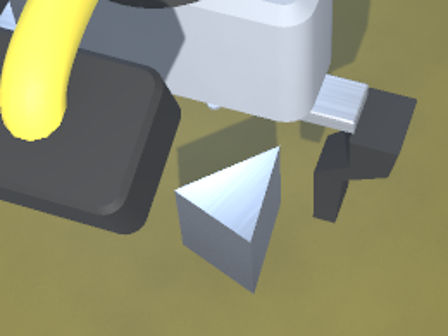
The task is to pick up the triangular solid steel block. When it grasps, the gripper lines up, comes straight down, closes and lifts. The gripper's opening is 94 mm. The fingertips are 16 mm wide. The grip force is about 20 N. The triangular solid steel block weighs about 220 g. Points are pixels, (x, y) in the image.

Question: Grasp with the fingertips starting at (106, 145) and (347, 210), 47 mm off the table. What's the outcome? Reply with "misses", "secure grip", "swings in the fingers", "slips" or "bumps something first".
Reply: misses
